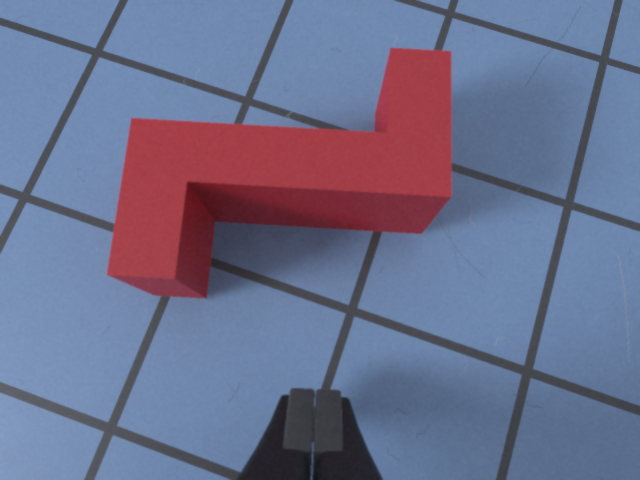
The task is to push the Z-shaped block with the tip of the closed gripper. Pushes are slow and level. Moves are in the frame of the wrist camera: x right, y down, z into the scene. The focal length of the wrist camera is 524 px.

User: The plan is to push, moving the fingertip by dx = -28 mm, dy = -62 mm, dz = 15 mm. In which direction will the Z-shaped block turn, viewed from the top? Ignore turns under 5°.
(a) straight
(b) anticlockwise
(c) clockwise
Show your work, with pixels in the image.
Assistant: The push goes from (314, 411) to (208, 156).
In the image, it goes mostly up.
The center of mass is at (291, 182). Projected to the push's height, it's at (292, 188).
The push's line passes left of the center of mass.
Pushing up, left of the center of mass, turns it clockwise.
Answer: c

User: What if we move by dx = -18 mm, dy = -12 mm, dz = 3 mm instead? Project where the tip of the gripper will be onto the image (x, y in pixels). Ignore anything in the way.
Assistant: (237, 357)

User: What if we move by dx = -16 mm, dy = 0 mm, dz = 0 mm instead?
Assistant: (244, 411)

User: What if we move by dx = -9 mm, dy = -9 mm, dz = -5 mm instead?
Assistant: (274, 378)

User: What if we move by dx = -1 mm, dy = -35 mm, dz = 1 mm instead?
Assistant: (309, 259)
